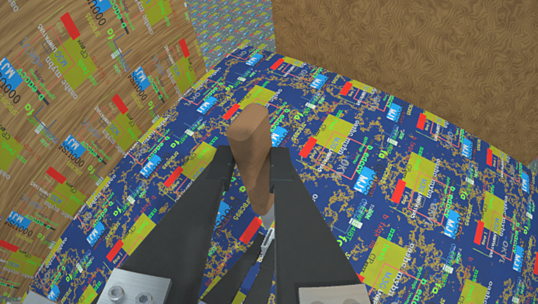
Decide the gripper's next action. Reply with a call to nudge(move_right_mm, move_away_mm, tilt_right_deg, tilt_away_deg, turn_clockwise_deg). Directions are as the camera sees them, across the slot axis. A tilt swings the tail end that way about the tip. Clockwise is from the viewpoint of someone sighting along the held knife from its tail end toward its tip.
nudge(-3.5, -7.1, 4, 8, -8)
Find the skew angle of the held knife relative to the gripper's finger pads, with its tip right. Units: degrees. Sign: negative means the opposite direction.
6.4
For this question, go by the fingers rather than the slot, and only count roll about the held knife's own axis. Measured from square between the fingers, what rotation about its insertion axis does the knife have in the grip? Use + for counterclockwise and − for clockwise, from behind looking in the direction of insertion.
-29.0°
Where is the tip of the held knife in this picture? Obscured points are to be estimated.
[271, 224]
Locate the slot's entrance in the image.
[268, 237]
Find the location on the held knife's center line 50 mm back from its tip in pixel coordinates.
[265, 202]
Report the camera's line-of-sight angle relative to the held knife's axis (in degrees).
19.7°
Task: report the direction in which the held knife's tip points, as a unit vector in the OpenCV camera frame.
[0.08, 0.59, 0.81]
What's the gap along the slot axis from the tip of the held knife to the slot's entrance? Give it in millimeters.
12 mm
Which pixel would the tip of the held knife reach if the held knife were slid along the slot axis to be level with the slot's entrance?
[271, 230]
